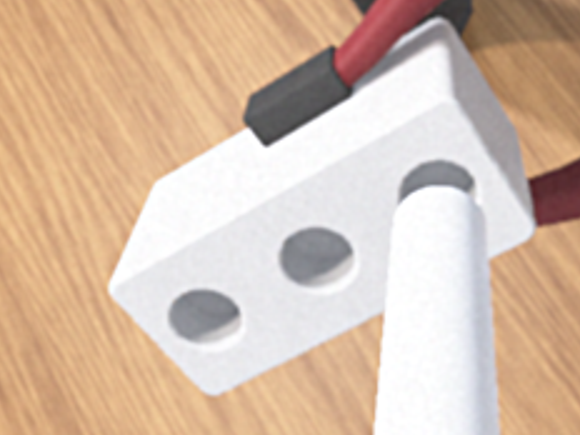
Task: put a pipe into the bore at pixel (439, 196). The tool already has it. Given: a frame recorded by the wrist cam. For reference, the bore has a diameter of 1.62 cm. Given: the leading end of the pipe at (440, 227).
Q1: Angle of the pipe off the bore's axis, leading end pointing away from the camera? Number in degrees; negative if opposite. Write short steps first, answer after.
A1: If it were straight, the pipe would be seen about 32° from end-on
It's seen about 31° from end-on
Its rear end leans 32 - 31 = 1° toward the camera, so its leading end points away from the camera
So: 1

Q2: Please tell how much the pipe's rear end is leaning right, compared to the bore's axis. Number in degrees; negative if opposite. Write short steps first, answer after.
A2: Leading end at (440, 227)
50 mm back along its center line: (437, 431)
If it were straight, that would be at (450, 431)
The difference has a component of 12.5 px left
At about 7.83 px/mm, that's 12.5 / 7.83 = 1.6 mm
Its rear end leans asin(1.6 / 50) = 2° that way, so its leading end points right
So: -2

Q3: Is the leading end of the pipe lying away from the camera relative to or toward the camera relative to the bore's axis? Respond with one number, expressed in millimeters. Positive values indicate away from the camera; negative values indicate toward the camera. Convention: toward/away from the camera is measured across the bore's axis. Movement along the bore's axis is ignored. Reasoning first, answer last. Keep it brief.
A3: Leading end at (440, 227), bore at (439, 196)
Gap along the axis ≈ 33.3 mm
Pushed straight in, it lands at (436, 140)
Its miss has a component of 56.7 px toward the camera
Scale that way ≈ 4.36 px/mm
Offset = 56.7 / 4.36 = 13.0 mm
So: -13.0

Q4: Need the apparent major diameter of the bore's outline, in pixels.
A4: 78 px

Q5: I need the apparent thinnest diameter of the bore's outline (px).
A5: 68 px

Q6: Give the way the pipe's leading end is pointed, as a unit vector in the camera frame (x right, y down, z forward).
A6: [0.04, -0.53, 0.85]
